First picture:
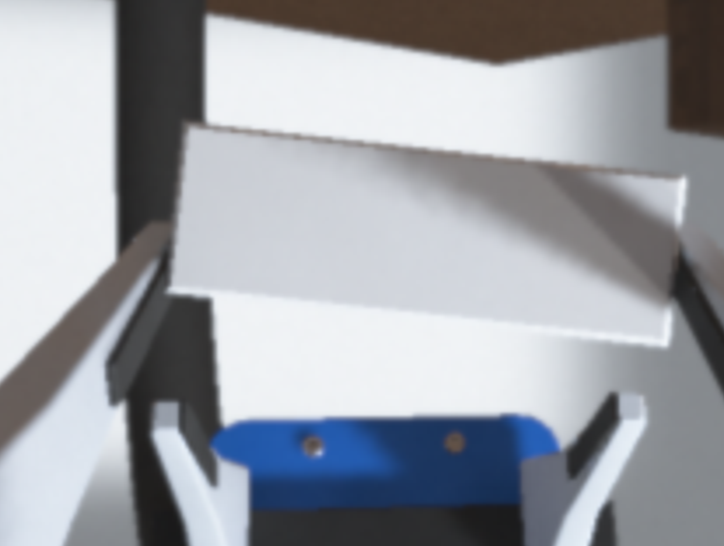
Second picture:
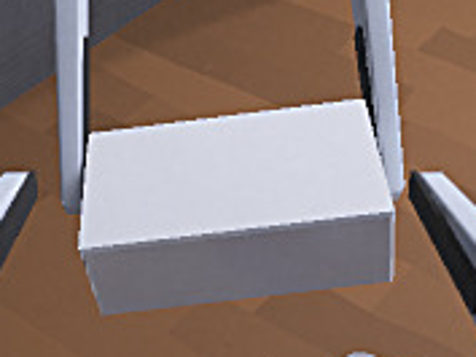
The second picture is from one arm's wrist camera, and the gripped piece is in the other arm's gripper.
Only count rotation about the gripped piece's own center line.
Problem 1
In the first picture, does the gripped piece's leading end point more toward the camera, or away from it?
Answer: Away
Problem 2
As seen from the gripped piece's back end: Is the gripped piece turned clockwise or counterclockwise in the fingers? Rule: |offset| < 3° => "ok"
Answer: Clockwise
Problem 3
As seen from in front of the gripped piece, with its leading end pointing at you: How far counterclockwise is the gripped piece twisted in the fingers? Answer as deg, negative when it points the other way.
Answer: 6
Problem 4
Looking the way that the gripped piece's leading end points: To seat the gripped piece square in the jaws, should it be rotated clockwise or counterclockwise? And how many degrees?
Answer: Counterclockwise, 6°
